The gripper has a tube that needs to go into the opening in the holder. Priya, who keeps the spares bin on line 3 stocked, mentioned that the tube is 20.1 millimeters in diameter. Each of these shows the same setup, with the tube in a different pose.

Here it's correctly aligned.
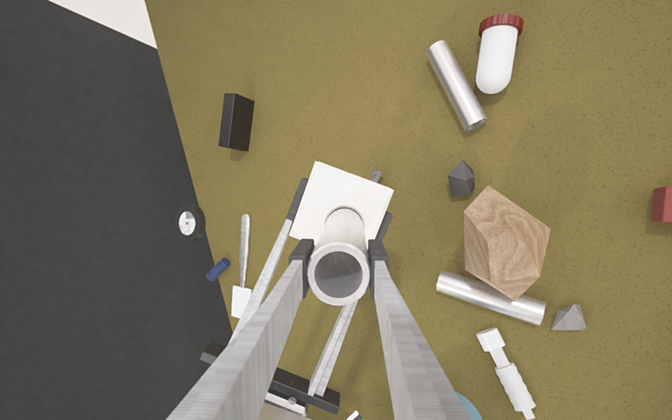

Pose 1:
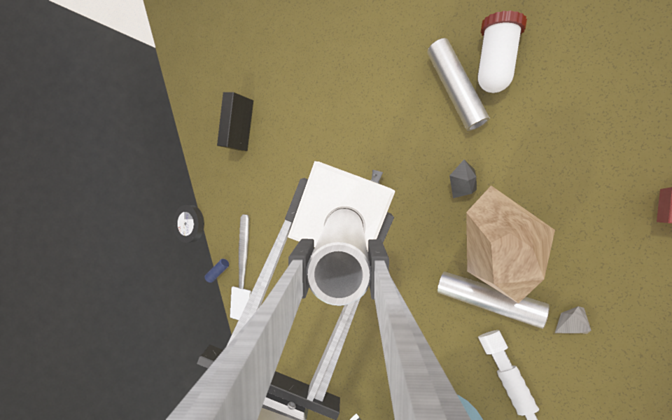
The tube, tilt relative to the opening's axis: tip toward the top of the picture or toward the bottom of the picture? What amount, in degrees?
0°

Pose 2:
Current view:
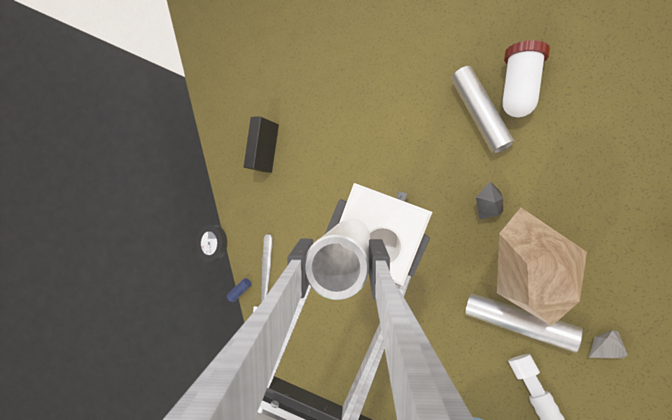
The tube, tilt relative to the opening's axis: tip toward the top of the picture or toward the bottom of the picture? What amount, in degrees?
Down, 2°

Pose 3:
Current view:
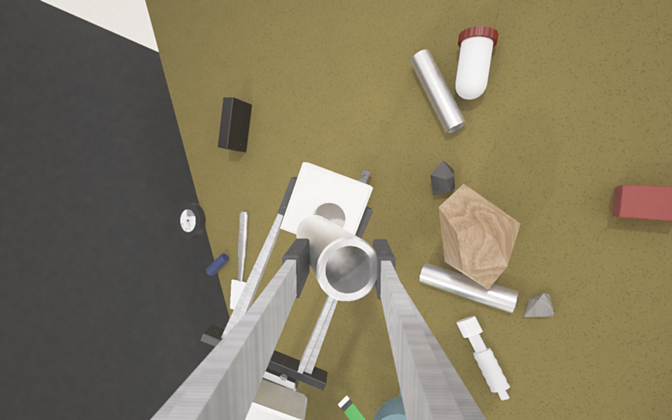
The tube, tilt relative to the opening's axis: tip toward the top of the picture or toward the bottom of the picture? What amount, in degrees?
Down, 3°

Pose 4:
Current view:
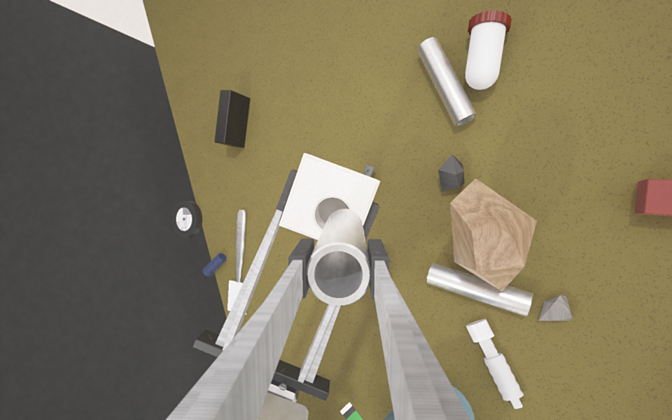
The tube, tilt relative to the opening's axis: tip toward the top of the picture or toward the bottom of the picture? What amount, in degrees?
0°

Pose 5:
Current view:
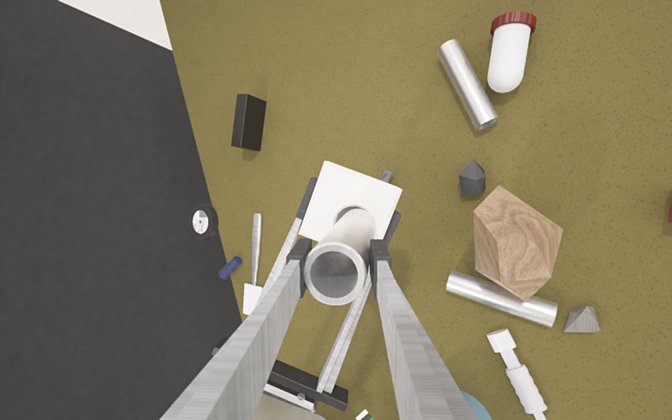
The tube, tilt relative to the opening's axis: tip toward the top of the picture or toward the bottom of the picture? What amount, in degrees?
0°

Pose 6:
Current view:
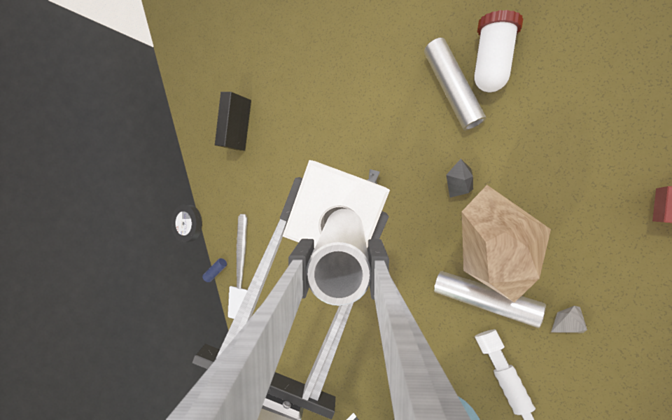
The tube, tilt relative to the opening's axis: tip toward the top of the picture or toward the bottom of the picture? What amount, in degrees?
0°

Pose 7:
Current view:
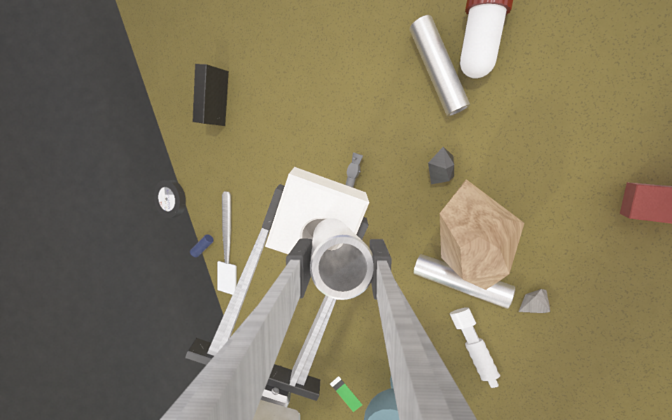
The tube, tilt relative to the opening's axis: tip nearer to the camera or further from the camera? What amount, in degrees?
Further, 14°
